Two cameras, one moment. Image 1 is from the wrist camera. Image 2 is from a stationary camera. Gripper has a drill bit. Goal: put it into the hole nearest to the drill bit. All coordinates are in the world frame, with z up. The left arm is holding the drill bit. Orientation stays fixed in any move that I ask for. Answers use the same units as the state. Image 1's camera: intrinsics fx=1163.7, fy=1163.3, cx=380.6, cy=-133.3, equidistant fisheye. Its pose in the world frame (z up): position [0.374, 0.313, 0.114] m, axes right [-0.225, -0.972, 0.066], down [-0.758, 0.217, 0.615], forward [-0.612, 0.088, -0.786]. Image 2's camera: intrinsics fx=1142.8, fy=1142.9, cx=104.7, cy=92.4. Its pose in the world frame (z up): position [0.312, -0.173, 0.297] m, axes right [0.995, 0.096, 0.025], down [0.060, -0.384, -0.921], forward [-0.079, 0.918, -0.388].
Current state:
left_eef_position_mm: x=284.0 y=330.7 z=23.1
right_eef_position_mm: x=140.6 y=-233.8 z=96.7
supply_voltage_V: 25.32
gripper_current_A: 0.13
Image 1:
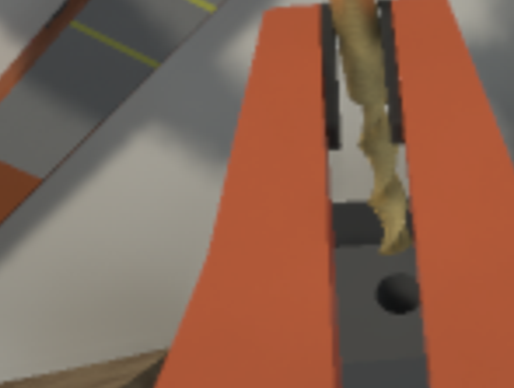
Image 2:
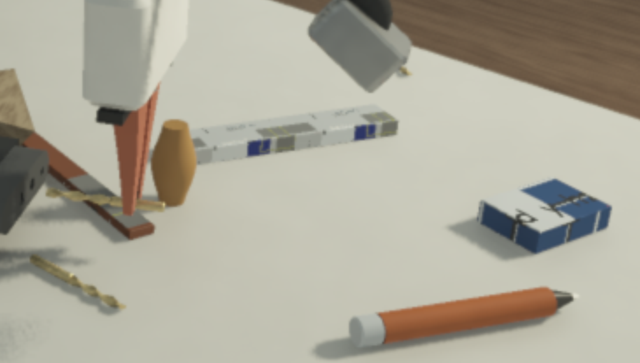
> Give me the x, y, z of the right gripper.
x=140.6 y=-233.8 z=96.7
